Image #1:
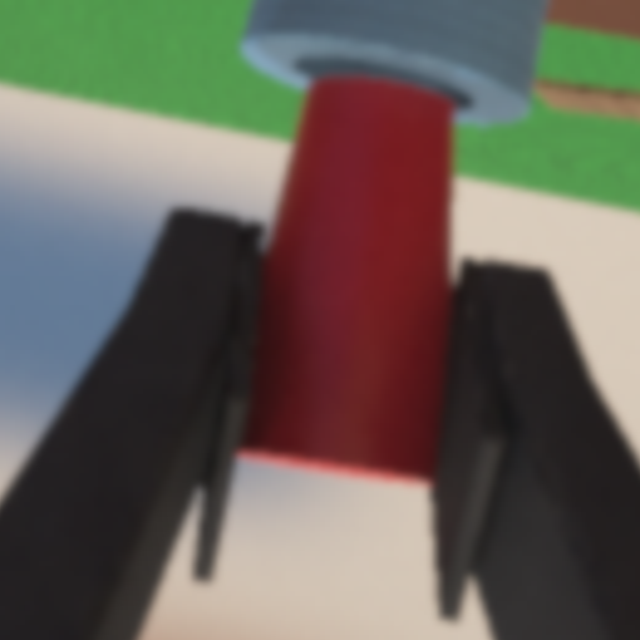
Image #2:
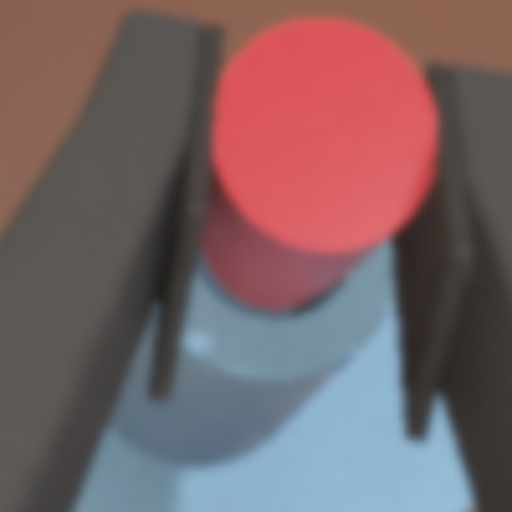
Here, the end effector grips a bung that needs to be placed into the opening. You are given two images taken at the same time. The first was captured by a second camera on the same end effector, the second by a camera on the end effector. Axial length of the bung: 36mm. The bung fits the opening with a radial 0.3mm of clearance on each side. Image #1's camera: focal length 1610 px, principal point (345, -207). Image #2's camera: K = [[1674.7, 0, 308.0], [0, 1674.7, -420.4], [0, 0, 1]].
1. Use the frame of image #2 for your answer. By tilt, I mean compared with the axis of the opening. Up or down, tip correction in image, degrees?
Down 3°

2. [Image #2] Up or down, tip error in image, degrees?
Up 3°

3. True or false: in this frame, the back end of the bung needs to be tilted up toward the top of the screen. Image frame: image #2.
True

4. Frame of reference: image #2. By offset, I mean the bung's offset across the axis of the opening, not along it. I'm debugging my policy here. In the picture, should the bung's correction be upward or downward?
Upward

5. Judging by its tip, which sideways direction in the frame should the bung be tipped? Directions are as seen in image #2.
Left
